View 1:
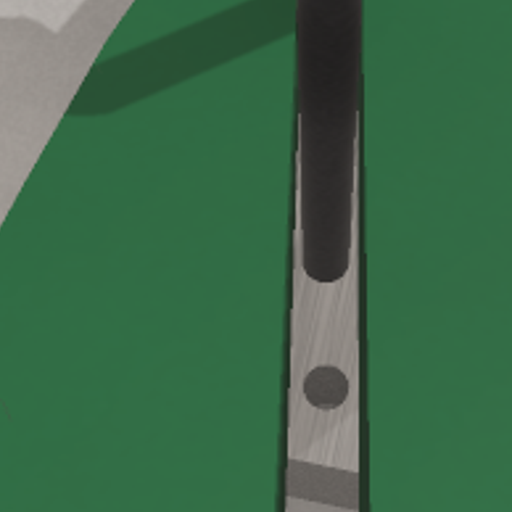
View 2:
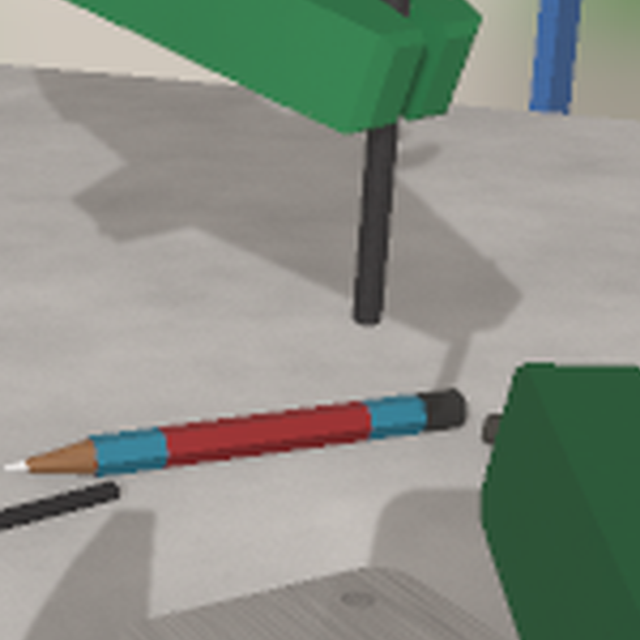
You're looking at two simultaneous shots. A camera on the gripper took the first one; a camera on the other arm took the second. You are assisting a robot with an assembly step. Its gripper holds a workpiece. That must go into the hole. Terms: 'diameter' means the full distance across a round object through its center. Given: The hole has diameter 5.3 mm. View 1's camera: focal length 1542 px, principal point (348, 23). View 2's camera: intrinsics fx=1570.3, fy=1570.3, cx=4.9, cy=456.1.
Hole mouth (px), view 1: (326, 387)
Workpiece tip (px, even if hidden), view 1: (325, 262)
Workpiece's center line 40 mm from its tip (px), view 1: (329, 31)
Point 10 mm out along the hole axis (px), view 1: (325, 361)
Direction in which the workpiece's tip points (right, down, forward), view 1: [-0.02, 0.52, 0.85]
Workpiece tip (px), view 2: (366, 322)
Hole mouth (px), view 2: (358, 599)
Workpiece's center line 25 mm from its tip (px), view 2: (381, 150)
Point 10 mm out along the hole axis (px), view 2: (362, 540)
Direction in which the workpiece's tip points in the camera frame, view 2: [0.02, 0.90, 0.43]
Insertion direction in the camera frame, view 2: [0.03, 0.92, 0.39]
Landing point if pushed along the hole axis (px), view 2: (350, 596)
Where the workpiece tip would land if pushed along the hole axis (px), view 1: (328, 399)
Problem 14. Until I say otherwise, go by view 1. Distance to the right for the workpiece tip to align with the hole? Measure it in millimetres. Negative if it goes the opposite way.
-0.2
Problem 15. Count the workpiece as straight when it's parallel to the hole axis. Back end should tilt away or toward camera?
toward
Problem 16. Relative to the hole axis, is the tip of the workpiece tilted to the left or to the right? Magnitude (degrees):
Left, 1°
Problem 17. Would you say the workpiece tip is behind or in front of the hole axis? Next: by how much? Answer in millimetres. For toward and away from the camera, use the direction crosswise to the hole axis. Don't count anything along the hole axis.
In front, 1.4 mm
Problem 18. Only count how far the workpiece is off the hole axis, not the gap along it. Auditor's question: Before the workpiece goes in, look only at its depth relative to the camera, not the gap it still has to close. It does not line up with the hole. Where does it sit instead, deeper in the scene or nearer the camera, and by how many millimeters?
Nearer the camera, 1.4 mm
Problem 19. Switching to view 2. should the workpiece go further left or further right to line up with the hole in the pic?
further right
